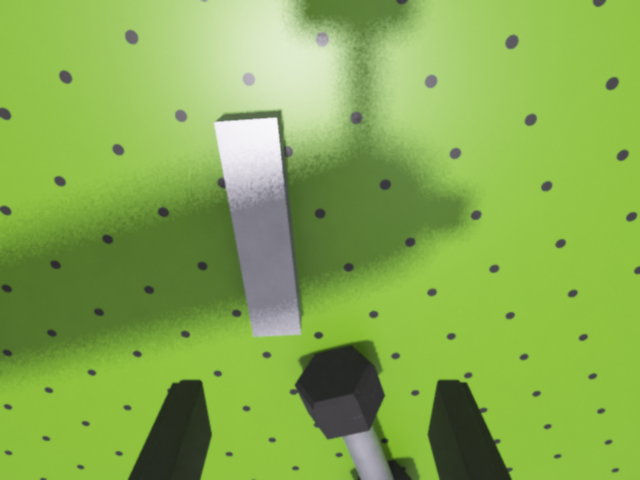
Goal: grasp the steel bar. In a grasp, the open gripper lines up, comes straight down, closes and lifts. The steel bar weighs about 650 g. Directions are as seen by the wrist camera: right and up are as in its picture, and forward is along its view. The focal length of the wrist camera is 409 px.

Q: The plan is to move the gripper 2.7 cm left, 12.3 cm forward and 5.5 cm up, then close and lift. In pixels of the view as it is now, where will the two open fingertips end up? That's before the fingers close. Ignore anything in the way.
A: (219, 231) and (330, 231)

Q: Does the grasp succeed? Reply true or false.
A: true

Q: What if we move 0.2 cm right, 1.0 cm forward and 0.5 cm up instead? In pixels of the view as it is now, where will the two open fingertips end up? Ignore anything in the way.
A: (223, 378) and (429, 378)
